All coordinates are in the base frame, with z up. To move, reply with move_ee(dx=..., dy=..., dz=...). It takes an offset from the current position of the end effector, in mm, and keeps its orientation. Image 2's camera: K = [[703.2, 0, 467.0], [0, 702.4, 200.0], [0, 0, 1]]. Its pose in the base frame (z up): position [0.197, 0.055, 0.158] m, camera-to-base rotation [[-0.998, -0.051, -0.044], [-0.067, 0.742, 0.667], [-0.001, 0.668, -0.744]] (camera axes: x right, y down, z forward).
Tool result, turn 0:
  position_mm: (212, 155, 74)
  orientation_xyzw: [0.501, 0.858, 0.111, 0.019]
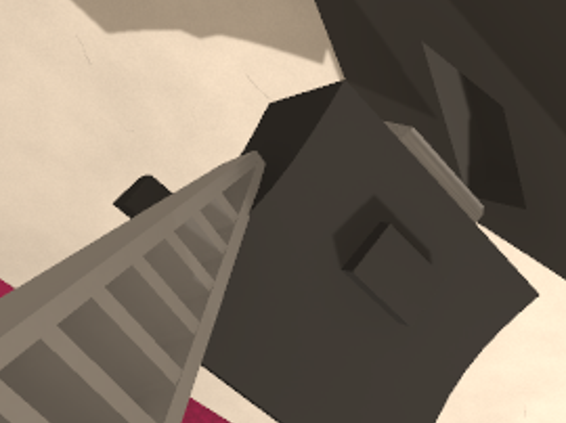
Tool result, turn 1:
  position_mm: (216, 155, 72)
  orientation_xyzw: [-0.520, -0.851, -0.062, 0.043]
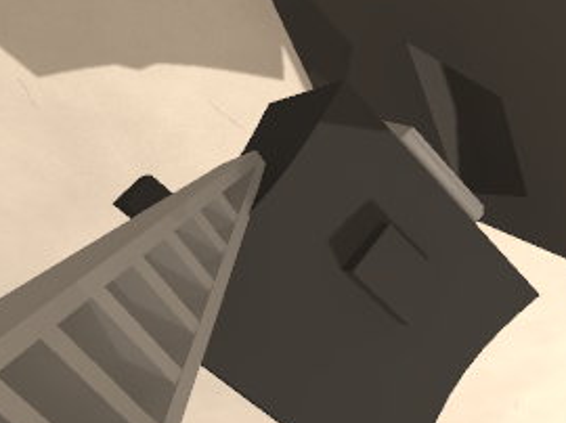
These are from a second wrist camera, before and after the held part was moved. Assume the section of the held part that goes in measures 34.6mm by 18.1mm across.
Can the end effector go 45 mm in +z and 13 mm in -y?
move_ee(dx=0, dy=-13, dz=45)

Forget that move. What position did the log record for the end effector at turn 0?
(212, 155, 74)

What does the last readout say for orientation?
[-0.520, -0.851, -0.062, 0.043]
